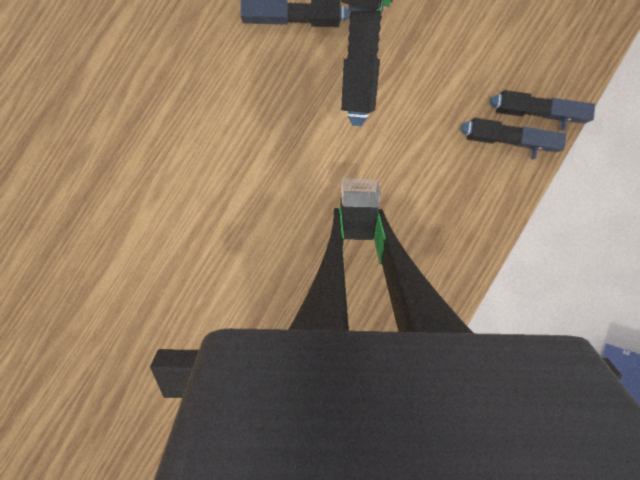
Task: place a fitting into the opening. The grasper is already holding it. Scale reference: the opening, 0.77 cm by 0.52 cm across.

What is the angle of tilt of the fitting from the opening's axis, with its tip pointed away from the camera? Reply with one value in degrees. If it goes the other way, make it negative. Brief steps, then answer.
If it were straight, the fitting would be seen about 70° from end-on
It's seen about 79° from end-on
Its tail end leans 79 - 70 = 9° away from the camera, so its tip points towards the camera
So: -9
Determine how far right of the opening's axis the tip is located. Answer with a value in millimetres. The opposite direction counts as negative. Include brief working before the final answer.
Tip at (357, 125), opening at (361, 186)
Gap along the axis ≈ 26.3 mm
Pushed straight in, it lands at (350, 188)
Its miss has a component of 9.8 px left
Scale that way ≈ 2.41 px/mm
Offset = 9.8 / 2.41 = 4.1 mm
So: -4.1
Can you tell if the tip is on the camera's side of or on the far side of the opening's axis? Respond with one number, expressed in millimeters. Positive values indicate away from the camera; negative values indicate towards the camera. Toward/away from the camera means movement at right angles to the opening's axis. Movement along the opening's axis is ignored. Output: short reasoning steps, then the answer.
Tip at (357, 125), opening at (361, 186)
Gap along the axis ≈ 26.3 mm
Pushed straight in, it lands at (350, 188)
Its miss has a component of 3.5 px towards the camera
Scale that way ≈ 1.2 px/mm
Offset = 3.5 / 1.2 = 2.9 mm
So: -2.9
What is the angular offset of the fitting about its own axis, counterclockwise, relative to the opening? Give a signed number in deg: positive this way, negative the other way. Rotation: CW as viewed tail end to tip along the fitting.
-23
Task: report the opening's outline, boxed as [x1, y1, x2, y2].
[351, 182, 370, 189]
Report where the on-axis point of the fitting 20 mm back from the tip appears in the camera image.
(361, 63)
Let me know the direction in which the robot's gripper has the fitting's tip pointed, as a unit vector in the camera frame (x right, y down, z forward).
[-0.02, 0.86, 0.50]
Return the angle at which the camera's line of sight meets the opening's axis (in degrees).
61
